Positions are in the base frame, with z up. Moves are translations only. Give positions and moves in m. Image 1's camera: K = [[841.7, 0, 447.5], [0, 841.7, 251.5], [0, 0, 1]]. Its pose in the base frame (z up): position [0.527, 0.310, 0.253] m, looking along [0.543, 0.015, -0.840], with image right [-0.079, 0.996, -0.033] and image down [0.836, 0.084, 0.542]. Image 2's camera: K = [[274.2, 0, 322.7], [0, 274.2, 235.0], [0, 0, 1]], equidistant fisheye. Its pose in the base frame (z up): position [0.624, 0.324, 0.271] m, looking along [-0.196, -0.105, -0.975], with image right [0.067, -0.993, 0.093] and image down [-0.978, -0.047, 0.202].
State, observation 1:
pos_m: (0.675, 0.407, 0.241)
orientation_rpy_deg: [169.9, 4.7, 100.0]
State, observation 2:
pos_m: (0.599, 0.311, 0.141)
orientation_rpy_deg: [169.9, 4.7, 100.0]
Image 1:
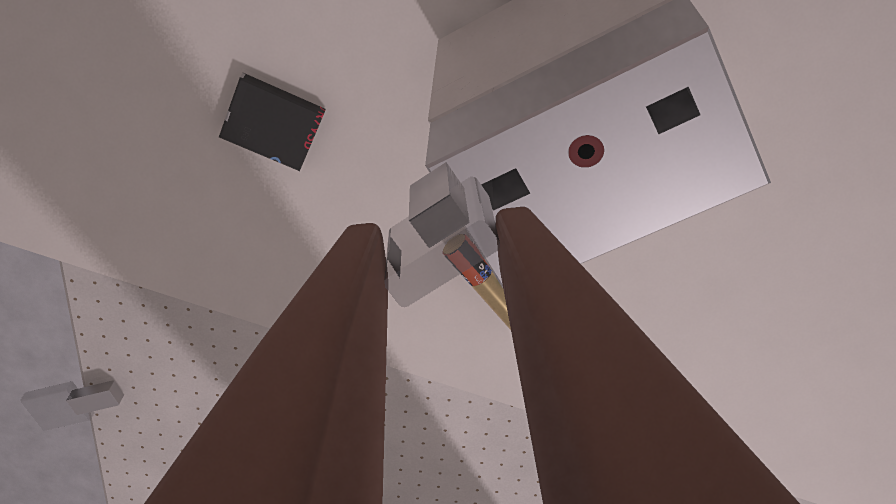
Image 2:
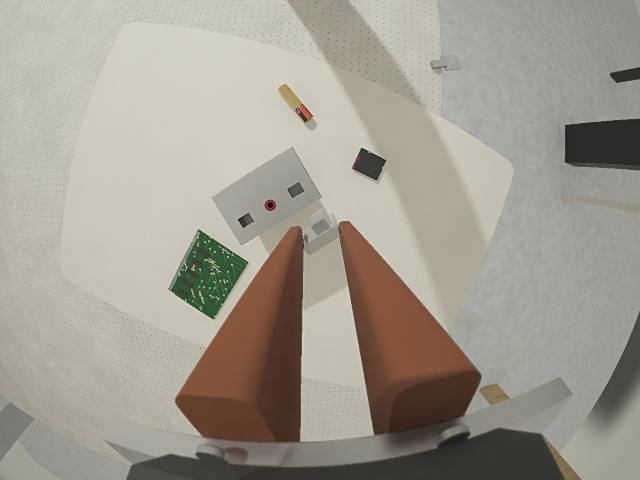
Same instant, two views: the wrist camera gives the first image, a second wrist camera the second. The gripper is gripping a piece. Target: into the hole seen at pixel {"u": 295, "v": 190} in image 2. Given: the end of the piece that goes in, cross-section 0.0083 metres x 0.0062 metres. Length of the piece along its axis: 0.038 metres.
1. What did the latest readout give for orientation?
[169.9, 4.7, 100.0]
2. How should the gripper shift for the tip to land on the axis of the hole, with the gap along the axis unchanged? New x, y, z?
(0.612, 0.326, 0.141)
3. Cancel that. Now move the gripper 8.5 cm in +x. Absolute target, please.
(0.684, 0.311, 0.141)
